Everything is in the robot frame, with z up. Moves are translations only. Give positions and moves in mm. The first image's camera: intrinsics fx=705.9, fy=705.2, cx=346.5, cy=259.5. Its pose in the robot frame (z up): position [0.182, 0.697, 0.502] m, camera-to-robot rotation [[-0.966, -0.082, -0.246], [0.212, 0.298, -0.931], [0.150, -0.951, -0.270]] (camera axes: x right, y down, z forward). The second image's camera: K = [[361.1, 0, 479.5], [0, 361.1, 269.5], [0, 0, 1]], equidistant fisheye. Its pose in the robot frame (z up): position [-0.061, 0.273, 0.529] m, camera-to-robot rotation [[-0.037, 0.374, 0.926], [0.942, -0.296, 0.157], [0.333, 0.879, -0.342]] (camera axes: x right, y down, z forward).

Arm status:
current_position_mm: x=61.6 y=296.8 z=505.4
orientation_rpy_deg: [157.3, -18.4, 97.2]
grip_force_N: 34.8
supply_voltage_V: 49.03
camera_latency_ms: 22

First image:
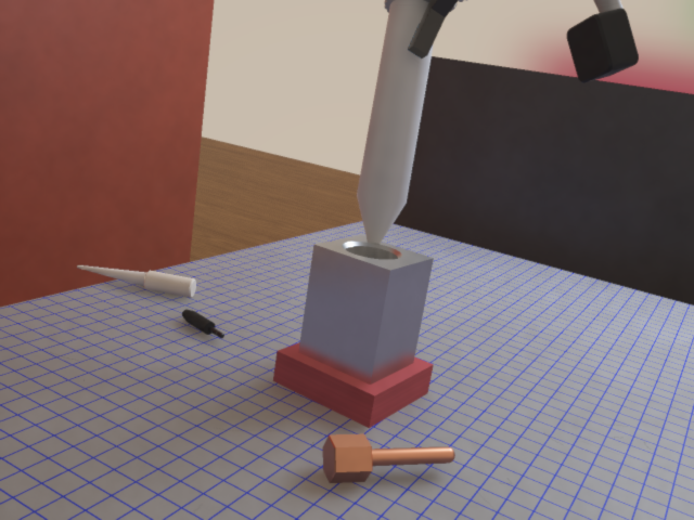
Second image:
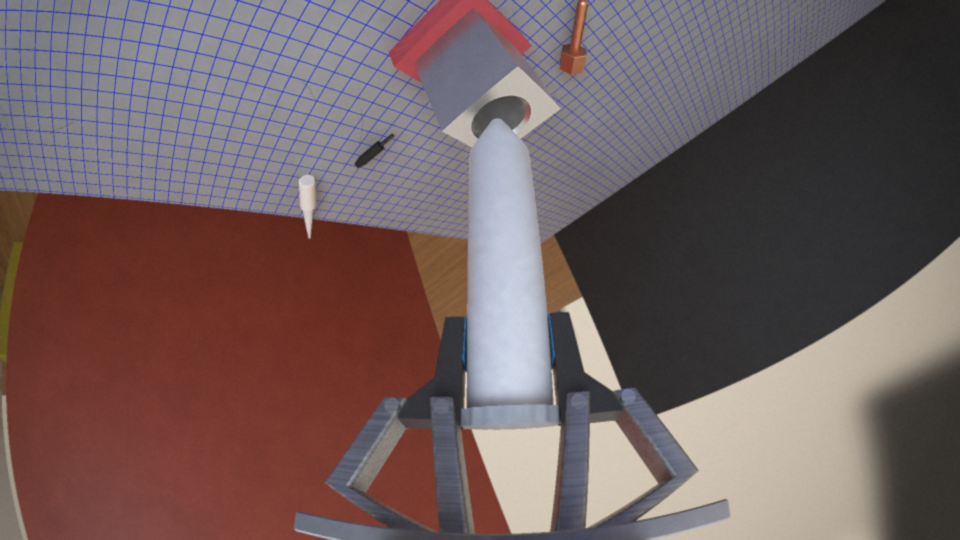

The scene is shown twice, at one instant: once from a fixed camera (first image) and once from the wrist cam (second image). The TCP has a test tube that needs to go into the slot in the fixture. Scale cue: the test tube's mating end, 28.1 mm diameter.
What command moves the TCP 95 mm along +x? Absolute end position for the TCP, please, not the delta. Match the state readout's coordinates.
x=156.6 y=296.8 z=505.4
